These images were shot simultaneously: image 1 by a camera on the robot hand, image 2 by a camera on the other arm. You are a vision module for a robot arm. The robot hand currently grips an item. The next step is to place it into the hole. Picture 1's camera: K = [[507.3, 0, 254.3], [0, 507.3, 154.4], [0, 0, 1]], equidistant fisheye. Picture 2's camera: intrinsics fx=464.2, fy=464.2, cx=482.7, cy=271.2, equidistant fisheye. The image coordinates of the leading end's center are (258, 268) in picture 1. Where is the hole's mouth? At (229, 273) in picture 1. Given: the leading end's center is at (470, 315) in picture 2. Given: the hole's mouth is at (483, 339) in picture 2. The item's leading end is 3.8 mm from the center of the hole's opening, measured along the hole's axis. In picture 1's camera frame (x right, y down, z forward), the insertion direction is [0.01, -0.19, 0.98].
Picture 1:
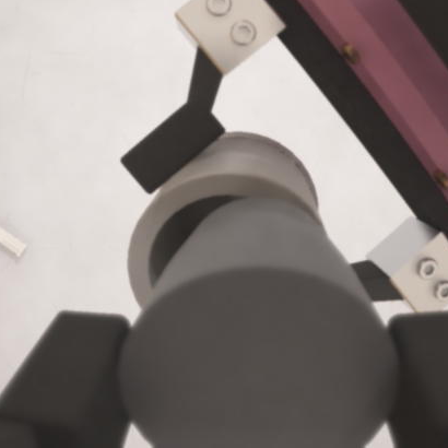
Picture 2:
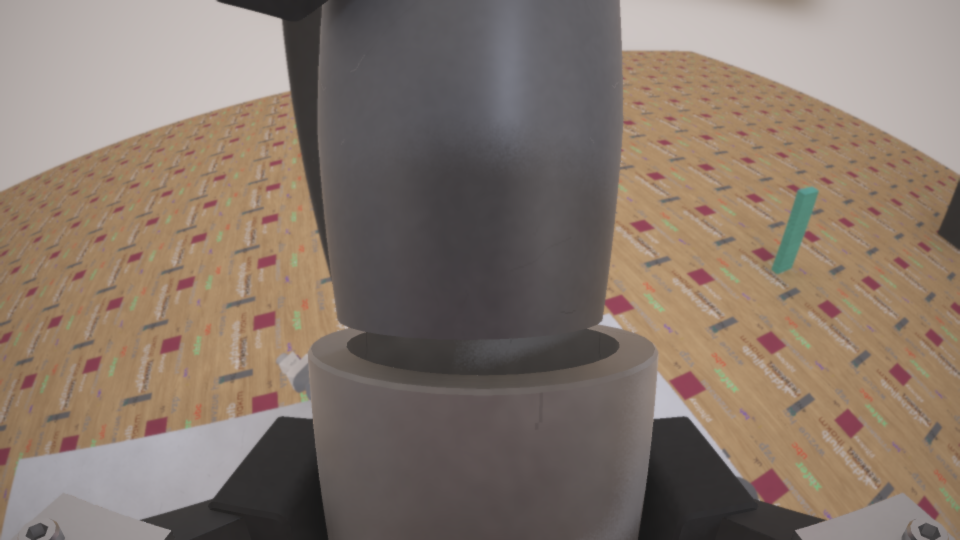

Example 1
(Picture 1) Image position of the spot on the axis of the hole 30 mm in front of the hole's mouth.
(217, 361)
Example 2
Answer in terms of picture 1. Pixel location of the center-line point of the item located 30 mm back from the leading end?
(258, 359)
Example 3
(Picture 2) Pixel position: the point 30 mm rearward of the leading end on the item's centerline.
(470, 38)
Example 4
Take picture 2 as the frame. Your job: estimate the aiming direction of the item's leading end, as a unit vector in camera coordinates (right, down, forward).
[0.00, 1.00, 0.04]
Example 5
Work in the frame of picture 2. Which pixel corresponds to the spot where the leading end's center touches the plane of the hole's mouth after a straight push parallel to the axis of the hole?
(470, 351)
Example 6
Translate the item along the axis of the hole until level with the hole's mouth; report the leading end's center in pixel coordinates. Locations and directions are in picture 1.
(258, 260)
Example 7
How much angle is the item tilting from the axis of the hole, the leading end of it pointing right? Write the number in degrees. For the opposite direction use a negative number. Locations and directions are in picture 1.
0
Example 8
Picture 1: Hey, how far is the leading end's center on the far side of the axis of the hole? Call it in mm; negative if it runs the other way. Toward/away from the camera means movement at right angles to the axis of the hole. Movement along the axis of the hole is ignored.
-3.3
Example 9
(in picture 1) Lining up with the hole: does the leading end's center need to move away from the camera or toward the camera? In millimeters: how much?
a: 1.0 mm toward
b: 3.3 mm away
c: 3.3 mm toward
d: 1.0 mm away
b
